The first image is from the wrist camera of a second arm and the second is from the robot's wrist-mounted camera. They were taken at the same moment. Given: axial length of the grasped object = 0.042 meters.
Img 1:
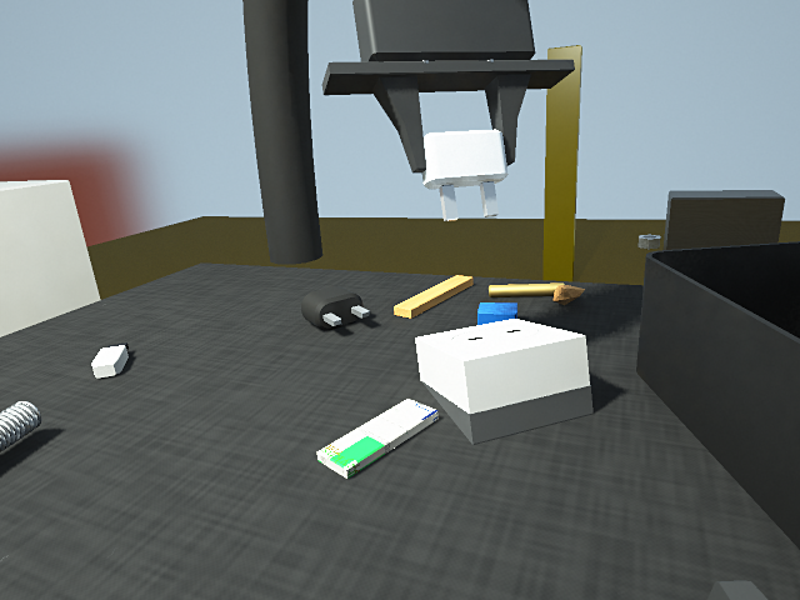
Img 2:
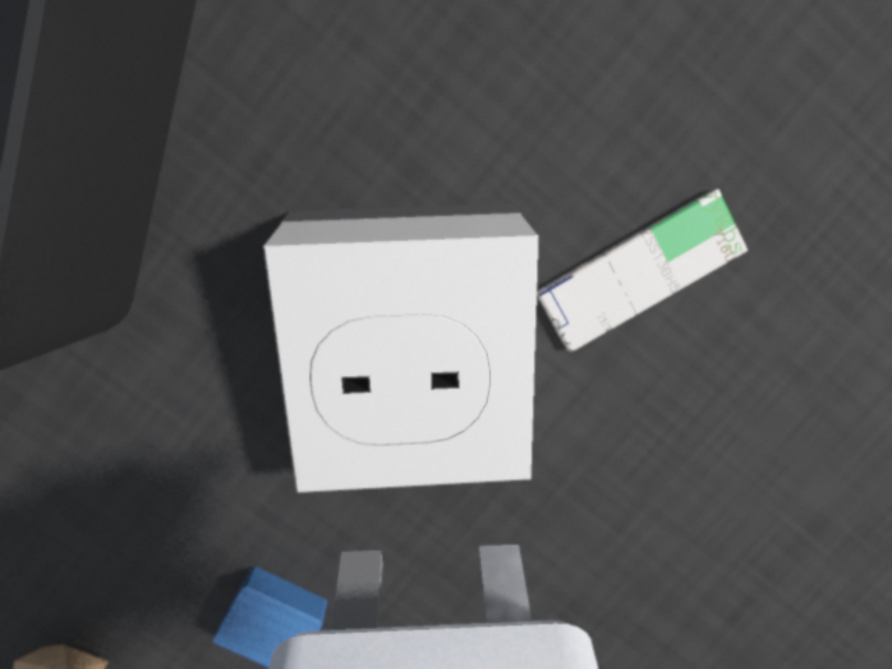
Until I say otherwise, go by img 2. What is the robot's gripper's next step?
Tilt the grasped object's tail end 7 degrees towards the camera, pivoting on its leading end. Move the grasped object 5.0 mm left and 1.0 mm towards the camera. Then push it straight in.
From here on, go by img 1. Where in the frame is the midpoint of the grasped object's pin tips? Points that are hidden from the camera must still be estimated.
[471, 218]
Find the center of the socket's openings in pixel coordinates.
[494, 334]
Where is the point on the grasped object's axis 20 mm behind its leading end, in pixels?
[465, 178]
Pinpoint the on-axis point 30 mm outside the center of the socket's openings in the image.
[488, 277]
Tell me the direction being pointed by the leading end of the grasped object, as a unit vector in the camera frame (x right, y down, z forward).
[0.14, 0.99, 0.00]
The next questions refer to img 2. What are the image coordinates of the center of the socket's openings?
[400, 382]
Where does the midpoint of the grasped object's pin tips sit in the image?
[430, 554]
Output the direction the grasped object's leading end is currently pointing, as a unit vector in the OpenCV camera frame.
[-0.04, -0.49, 0.87]
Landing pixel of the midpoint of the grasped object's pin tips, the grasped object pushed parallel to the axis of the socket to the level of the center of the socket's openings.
[421, 385]
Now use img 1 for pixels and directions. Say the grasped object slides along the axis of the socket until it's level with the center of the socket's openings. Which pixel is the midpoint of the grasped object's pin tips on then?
[484, 336]
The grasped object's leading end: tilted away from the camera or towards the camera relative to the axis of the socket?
towards
